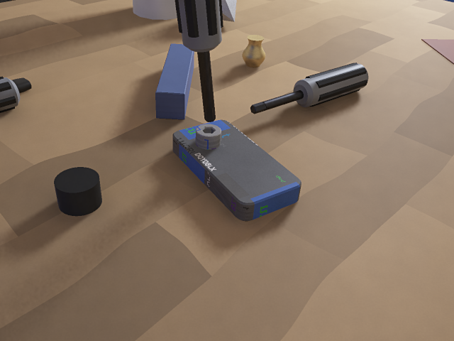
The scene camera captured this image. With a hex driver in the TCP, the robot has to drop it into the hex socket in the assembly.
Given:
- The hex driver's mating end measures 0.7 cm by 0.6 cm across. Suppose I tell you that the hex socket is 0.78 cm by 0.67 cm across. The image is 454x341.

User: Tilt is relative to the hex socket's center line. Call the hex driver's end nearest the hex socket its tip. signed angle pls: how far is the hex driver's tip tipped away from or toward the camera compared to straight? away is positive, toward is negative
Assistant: +4.3°

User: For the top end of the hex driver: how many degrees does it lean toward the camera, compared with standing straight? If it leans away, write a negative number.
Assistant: +4.3°

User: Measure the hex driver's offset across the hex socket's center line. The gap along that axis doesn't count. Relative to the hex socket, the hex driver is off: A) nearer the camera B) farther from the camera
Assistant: B

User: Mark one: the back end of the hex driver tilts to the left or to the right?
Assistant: left
